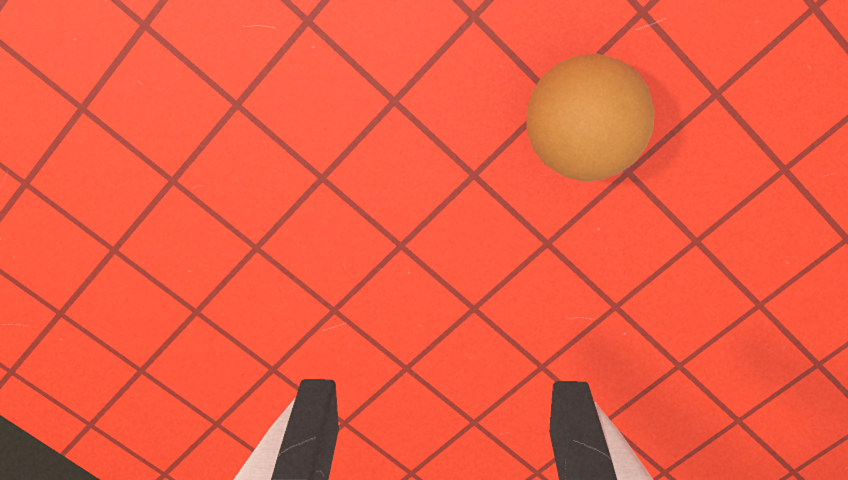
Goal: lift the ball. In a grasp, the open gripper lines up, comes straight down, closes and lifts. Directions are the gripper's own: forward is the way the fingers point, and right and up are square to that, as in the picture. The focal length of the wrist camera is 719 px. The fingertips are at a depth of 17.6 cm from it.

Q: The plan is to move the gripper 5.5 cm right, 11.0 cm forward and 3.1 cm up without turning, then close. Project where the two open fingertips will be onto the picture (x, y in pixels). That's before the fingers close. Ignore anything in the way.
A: (523, 150) and (667, 150)

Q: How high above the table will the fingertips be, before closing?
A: 4.7 cm

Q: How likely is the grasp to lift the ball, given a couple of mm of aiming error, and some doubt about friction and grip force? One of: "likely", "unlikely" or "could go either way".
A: unlikely

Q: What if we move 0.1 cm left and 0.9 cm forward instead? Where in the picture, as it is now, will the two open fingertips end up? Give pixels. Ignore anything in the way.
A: (337, 383) and (540, 384)

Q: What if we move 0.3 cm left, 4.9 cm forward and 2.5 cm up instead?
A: (344, 233) and (522, 233)

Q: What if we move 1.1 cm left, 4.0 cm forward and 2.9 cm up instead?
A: (313, 232) and (499, 233)
